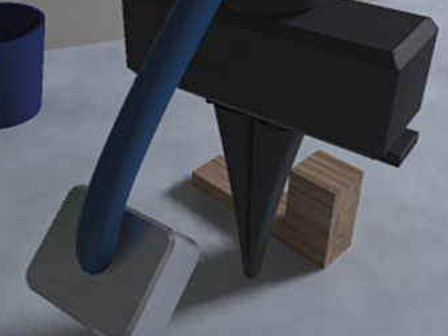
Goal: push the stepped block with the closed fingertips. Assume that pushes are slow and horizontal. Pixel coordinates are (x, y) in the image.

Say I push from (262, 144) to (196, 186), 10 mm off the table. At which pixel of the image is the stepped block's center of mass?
(292, 203)

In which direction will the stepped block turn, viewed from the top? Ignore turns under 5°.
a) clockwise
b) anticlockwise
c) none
b
